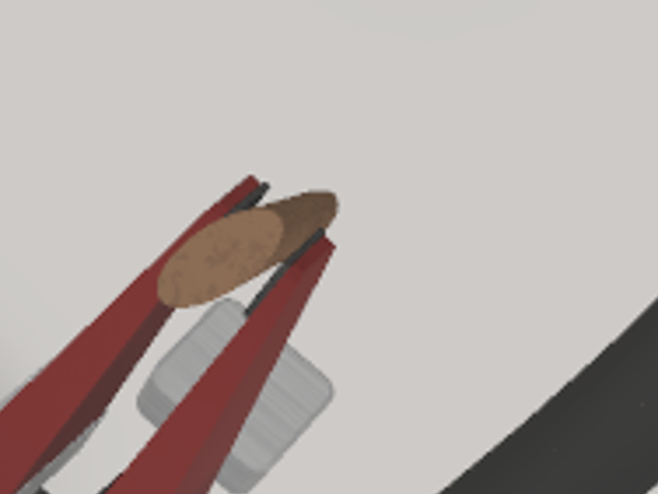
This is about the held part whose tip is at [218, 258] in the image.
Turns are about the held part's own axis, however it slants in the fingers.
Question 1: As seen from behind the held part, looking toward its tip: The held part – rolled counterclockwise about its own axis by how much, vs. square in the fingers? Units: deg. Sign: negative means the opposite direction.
15
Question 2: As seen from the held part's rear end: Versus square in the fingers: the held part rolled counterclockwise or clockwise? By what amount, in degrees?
Counterclockwise, 15°
